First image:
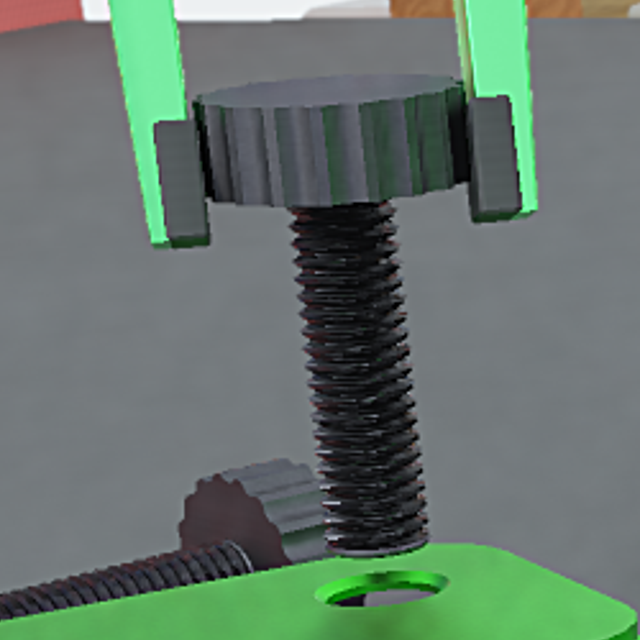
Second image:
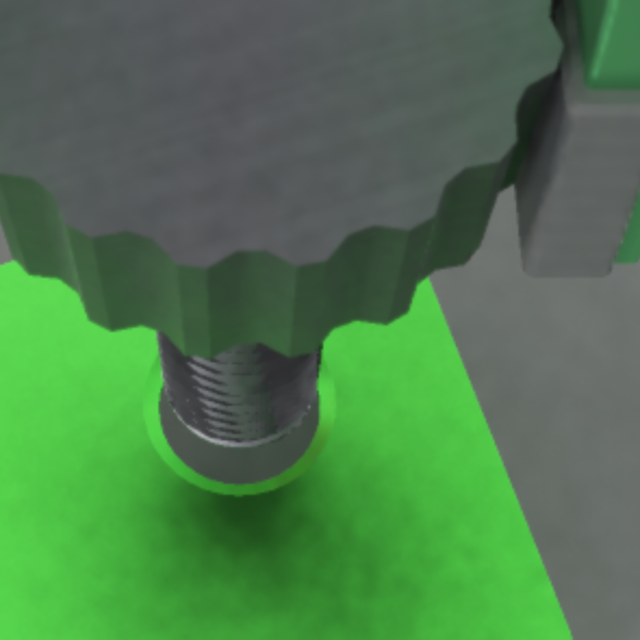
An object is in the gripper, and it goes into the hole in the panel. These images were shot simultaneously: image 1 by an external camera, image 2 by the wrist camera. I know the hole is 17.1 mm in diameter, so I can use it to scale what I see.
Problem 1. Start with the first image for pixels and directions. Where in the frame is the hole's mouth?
[382, 588]

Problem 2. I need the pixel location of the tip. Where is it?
[378, 546]

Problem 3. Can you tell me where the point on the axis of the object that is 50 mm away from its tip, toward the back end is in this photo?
[342, 212]

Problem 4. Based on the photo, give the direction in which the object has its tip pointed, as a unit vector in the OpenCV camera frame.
[0.04, 0.95, 0.30]

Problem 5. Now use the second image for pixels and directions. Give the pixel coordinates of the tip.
[240, 376]

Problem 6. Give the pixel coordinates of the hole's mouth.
[239, 402]

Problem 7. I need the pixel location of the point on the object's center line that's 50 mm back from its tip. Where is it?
[241, 119]

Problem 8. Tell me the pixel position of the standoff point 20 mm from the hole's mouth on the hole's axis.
[238, 329]

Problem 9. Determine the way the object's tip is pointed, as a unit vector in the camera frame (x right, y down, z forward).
[-0.01, 0.23, 0.97]

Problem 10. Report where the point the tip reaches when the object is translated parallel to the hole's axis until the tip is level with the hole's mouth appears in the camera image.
[240, 398]

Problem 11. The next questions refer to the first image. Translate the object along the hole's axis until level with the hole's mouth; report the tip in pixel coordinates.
[383, 587]
